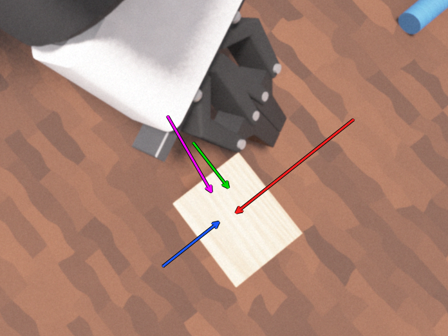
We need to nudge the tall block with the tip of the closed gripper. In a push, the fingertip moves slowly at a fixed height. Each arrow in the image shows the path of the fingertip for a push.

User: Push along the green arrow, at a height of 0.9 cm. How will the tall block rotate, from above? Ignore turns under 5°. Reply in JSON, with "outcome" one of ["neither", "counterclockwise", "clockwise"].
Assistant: {"outcome": "clockwise"}
